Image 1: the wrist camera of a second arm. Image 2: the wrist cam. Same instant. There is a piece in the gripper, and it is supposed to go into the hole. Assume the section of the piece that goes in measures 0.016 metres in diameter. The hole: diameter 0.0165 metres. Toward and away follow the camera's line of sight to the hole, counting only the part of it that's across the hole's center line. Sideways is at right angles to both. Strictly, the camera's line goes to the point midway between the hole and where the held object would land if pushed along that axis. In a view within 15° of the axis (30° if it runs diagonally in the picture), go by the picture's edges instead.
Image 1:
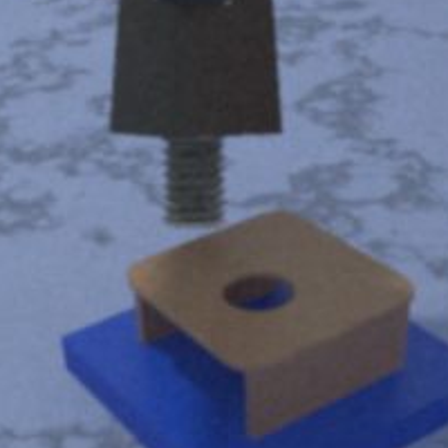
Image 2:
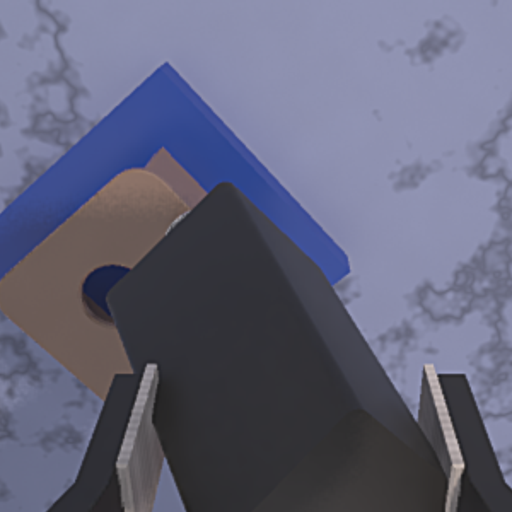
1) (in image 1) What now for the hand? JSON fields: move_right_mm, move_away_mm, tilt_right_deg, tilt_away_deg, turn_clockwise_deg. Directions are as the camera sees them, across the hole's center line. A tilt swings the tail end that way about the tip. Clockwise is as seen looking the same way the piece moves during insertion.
{"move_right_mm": 14.6, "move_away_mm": -22.8, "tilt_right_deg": -2, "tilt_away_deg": -20, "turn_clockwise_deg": 0}
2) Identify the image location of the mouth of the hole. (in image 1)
(258, 289)
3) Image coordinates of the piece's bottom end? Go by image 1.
(194, 224)
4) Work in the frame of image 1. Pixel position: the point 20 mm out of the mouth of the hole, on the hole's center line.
(258, 209)
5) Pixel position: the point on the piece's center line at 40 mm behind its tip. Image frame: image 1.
(194, 46)
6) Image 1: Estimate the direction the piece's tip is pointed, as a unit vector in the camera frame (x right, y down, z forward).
[0.01, 0.94, 0.35]
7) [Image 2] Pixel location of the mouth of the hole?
(115, 297)
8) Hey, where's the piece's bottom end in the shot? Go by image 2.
(198, 240)
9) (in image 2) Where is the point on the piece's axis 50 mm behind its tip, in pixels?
(268, 379)
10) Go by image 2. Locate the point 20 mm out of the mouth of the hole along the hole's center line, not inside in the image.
(88, 347)
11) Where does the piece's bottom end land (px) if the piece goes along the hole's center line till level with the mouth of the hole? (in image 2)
(201, 231)
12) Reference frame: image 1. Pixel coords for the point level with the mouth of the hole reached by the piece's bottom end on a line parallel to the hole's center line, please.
(195, 242)
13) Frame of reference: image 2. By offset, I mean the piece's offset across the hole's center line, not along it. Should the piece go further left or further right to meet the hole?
left
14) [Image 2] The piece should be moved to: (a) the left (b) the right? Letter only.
a
